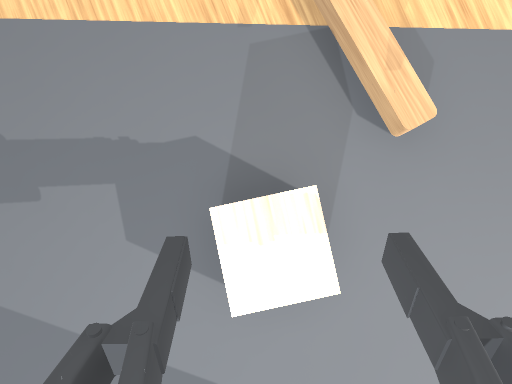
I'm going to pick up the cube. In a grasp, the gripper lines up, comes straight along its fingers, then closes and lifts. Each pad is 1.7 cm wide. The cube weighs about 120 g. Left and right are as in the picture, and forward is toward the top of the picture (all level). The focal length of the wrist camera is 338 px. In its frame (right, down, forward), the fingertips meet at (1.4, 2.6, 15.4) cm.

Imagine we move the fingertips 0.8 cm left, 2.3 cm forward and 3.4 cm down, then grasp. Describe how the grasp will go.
It's held firmly, and lifts cleanly.

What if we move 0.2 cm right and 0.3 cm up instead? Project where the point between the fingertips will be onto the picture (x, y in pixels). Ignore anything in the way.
(291, 249)

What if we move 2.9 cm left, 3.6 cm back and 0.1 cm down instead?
(222, 328)

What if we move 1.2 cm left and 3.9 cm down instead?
(259, 241)

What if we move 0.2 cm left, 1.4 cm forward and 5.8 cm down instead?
(276, 216)

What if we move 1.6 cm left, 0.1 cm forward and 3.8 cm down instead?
(253, 240)

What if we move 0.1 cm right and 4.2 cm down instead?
(281, 240)

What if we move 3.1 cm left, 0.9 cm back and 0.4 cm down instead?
(219, 267)

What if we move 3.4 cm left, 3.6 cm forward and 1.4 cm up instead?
(209, 166)
